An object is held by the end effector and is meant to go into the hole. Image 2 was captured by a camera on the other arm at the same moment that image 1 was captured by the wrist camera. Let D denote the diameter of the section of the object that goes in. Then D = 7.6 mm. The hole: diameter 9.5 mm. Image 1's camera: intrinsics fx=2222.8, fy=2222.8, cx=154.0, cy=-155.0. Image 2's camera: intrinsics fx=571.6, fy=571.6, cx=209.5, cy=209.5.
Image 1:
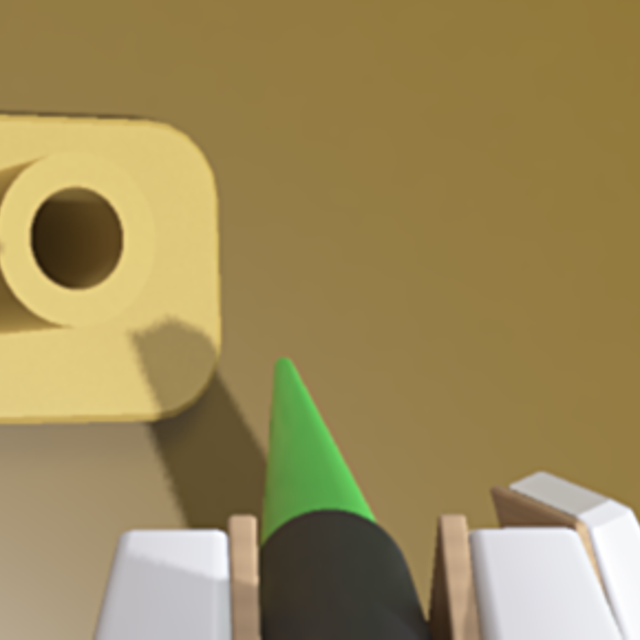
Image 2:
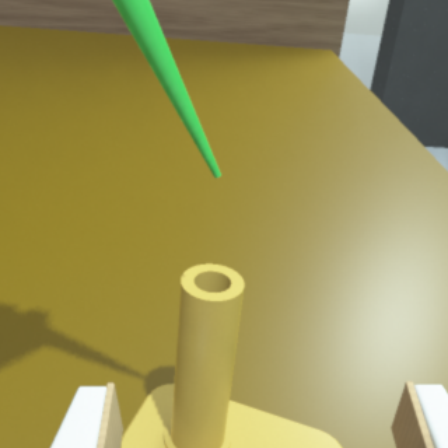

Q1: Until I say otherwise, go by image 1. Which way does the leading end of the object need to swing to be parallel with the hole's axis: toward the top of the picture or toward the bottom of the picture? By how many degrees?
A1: Down, 10 degrees

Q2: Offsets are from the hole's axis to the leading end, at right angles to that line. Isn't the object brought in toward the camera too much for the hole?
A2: No

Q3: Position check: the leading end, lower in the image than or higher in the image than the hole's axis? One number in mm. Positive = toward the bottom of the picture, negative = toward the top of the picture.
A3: 12.6

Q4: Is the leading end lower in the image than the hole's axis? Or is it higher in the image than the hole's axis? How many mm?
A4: Lower, 12.6 mm

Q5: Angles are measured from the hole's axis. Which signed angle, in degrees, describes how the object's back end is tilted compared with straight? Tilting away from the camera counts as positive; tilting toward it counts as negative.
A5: -27°

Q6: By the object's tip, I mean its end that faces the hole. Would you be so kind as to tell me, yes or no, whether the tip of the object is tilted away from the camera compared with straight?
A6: Yes
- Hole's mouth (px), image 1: [77, 238]
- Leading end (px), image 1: [283, 367]
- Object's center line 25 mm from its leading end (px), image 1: [300, 447]
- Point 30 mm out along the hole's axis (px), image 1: [221, 210]
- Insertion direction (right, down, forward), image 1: [-0.42, 0.23, 0.88]
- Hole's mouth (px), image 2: [212, 281]
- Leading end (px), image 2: [217, 175]
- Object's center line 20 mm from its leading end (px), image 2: [175, 89]
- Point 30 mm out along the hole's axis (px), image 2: [223, 173]
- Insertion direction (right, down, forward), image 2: [-0.08, 0.88, 0.47]
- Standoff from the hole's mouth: 34.9 mm
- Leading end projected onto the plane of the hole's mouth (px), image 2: [205, 312]
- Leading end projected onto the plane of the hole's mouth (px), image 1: [104, 376]
